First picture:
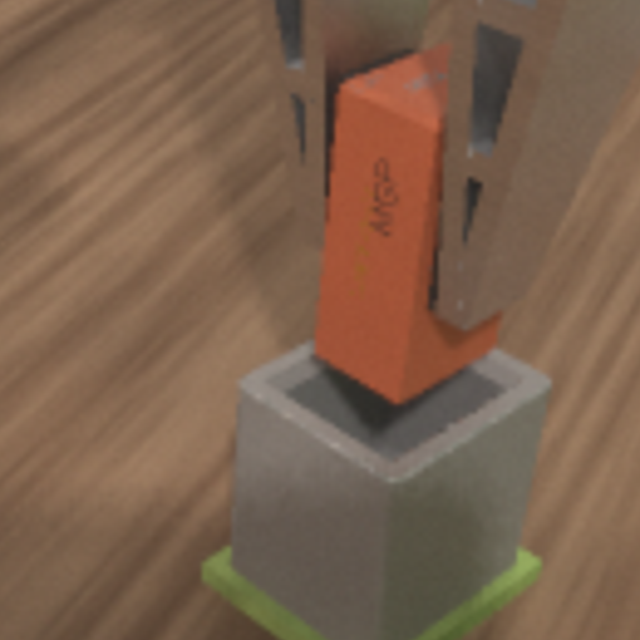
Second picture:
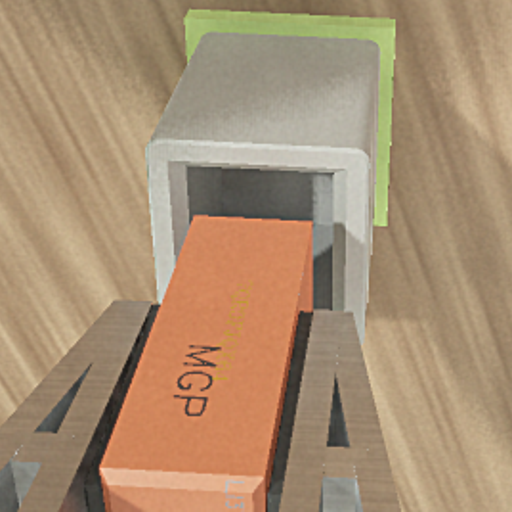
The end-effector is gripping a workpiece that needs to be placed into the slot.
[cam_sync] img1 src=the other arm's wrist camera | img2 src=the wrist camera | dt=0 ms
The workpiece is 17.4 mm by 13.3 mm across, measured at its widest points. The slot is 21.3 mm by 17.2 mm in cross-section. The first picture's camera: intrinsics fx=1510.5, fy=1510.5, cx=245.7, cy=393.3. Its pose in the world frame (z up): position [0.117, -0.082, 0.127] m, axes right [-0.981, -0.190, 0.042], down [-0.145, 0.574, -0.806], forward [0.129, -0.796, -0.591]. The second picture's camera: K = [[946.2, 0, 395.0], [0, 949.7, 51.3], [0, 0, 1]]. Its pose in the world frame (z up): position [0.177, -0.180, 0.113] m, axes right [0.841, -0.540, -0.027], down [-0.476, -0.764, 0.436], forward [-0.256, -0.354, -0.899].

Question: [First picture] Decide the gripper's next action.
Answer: It's lined up and straight, so slide it straight in.
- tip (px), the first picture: [404, 356]
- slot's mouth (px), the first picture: [396, 379]
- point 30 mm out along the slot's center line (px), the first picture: [424, 153]
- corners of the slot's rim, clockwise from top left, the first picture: [282, 382], [401, 317], [508, 377], [391, 450]
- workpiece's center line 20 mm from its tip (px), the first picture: [424, 208]
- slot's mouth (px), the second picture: [259, 252]
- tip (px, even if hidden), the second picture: [256, 275]
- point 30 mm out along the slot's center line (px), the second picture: [207, 460]
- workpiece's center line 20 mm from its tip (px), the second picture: [222, 408]
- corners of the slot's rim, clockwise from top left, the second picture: [182, 173], [332, 180], [330, 325], [192, 318]
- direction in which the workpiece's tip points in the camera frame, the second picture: [0.03, -0.44, 0.90]
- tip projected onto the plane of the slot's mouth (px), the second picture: [260, 259]
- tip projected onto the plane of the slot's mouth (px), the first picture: [401, 376]
